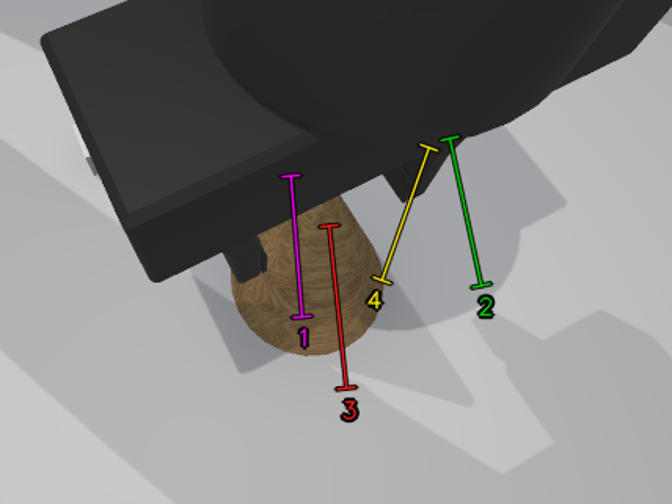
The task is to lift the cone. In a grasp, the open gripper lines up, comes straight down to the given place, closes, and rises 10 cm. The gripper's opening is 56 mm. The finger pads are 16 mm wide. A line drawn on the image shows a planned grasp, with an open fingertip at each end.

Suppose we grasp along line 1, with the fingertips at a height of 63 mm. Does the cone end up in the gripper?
Yes.
